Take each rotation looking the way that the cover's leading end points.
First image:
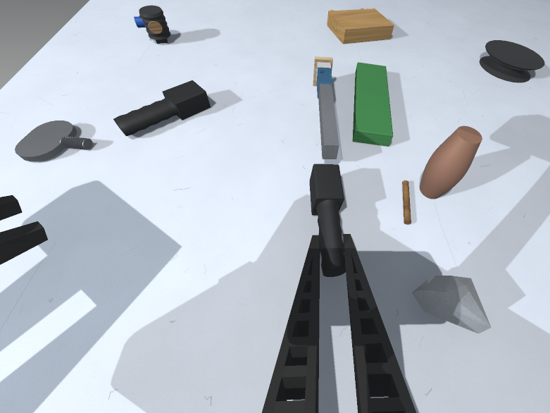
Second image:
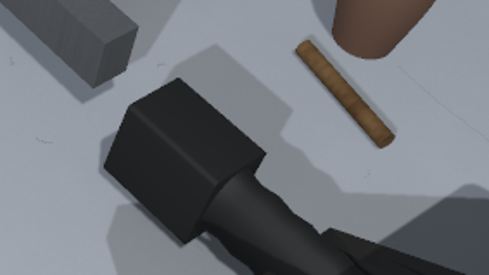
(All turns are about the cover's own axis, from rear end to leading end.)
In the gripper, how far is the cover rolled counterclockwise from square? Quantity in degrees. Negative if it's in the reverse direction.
-12

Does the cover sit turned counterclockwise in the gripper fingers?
No
